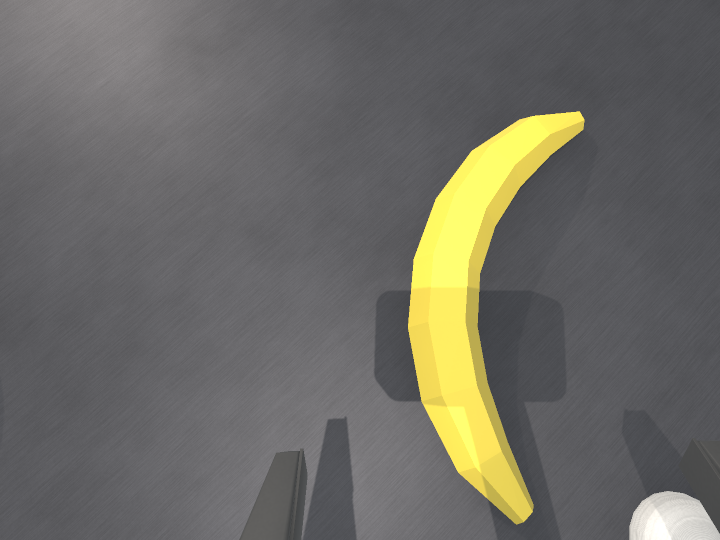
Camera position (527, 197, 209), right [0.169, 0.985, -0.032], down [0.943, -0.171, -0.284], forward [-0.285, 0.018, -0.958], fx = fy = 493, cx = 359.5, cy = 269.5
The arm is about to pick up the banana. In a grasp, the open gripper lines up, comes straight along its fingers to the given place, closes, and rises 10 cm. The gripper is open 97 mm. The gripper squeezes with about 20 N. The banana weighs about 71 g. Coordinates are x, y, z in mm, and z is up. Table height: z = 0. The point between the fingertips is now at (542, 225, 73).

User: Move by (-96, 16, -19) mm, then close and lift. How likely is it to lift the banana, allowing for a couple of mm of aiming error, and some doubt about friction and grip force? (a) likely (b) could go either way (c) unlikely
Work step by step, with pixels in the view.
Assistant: Open fingertips: (320, 161) and (598, 150)
Their height above the table: 54 mm
Way in: clear.
Between the pads: nothing. They close 33 mm to the side of it.
Answer: c

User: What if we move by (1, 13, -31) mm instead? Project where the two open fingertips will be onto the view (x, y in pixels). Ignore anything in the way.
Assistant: (358, 447) and (665, 439)

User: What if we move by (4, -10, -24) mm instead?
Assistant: (287, 474) and (609, 466)
